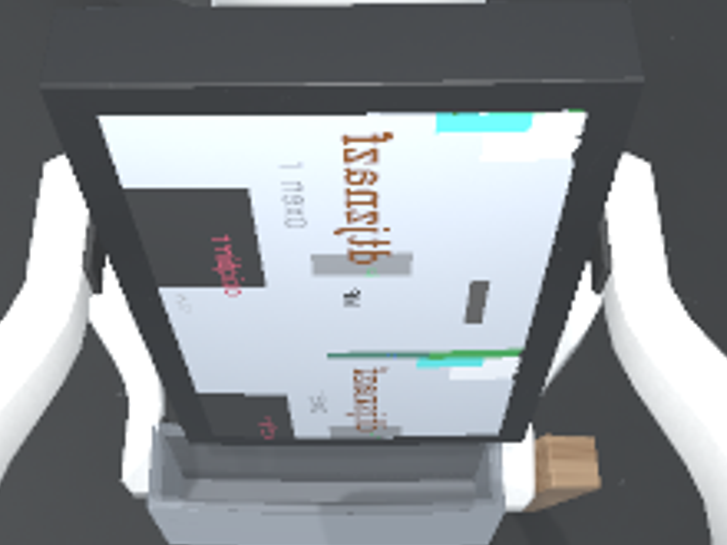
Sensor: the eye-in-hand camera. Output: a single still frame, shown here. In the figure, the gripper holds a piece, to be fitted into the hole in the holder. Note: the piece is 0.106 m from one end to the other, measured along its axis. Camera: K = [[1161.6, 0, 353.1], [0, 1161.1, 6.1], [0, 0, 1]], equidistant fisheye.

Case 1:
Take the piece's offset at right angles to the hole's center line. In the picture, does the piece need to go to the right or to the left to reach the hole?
It needs to go to the left.
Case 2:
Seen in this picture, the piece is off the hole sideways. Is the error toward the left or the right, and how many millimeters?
Toward the right, 5.5 mm
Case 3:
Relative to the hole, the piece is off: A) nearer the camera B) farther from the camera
B
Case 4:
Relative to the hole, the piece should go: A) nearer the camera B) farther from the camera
A
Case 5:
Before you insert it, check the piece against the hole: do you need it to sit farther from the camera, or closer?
Closer
